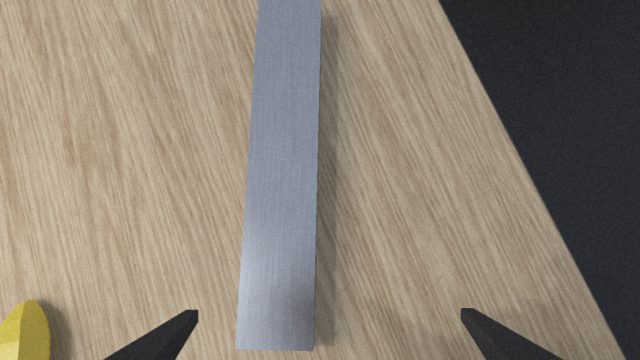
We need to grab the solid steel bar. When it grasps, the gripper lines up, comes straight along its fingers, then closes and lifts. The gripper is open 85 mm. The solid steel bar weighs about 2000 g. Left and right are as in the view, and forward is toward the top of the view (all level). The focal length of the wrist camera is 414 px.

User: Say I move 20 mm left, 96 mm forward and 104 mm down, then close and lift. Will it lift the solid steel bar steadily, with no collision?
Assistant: No

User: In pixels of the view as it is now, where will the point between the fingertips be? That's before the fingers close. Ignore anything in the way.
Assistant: [296, 141]

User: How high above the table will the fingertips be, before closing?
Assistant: 31 mm

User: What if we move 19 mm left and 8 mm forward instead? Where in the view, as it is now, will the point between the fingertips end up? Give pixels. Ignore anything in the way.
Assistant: [270, 290]
